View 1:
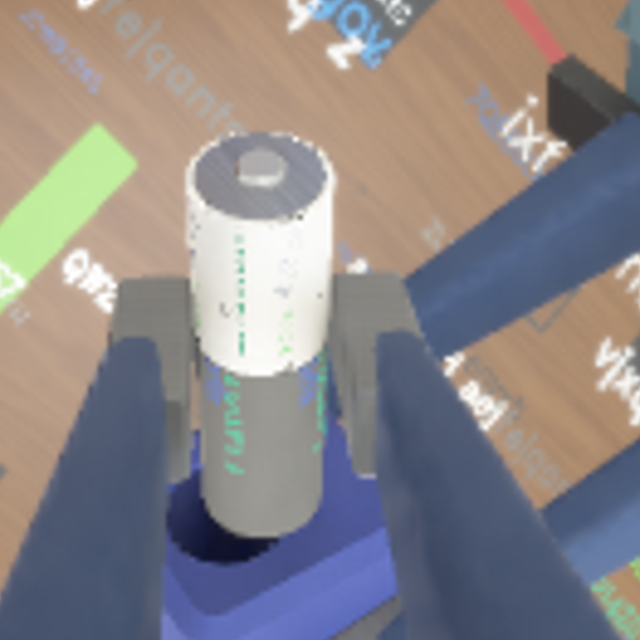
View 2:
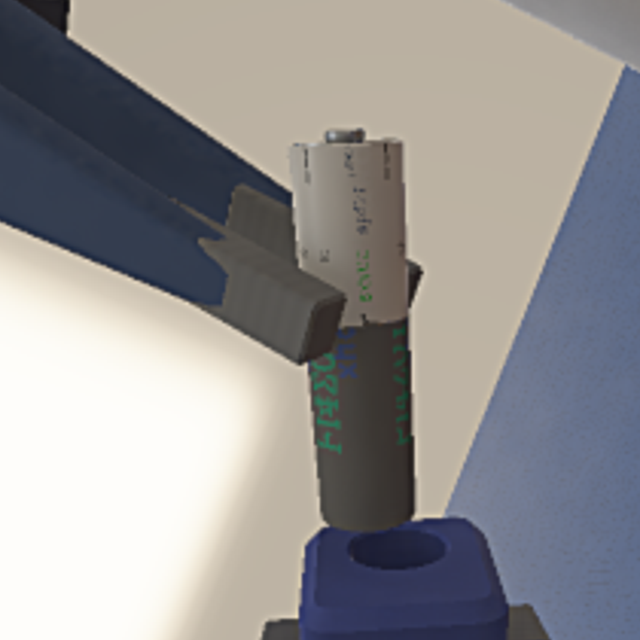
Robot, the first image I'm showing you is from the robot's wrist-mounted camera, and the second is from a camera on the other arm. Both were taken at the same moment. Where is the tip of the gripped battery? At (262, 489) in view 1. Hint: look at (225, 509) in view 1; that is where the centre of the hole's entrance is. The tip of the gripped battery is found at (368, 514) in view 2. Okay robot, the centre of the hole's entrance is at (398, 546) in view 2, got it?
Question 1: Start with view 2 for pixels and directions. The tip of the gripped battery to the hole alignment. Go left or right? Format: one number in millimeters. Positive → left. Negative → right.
-4.3

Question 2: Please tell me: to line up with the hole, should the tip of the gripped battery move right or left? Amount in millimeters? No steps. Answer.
4.3 mm right

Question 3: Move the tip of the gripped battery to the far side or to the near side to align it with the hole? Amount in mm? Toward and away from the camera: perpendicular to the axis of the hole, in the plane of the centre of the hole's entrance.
2.9 mm to the far side

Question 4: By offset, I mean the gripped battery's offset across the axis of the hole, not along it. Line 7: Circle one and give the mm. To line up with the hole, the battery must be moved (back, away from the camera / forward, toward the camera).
Back, away from the camera, 2.9 mm

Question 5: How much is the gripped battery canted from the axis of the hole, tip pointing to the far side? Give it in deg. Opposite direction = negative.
-1
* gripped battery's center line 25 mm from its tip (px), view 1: (261, 349)
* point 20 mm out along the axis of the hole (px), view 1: (222, 404)
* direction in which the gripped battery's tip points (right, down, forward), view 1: [0.00, 0.74, 0.67]
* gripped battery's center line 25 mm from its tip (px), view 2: (358, 345)
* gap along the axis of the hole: 6.9 mm
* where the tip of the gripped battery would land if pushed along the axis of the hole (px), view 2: (371, 555)
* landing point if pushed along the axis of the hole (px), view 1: (262, 523)

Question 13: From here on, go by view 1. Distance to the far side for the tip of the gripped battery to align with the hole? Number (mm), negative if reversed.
+2.3

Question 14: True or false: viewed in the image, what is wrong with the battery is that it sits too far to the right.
True

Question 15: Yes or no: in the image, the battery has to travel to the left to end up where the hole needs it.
Yes
